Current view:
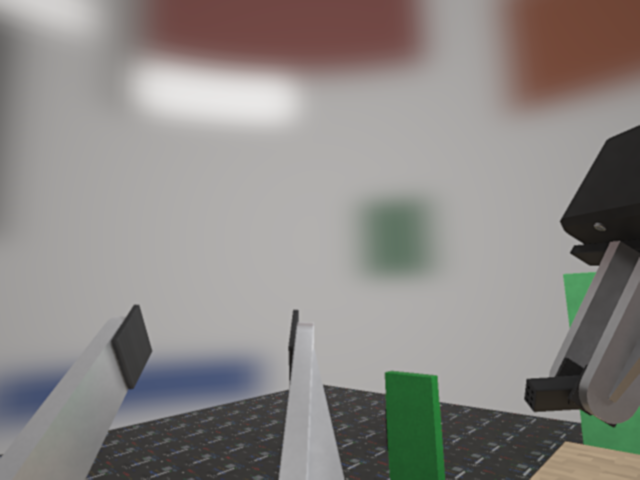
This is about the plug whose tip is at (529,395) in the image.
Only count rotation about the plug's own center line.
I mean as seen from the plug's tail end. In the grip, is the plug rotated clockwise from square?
no
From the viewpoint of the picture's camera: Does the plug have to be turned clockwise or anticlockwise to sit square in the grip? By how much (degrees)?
anticlockwise, 21°
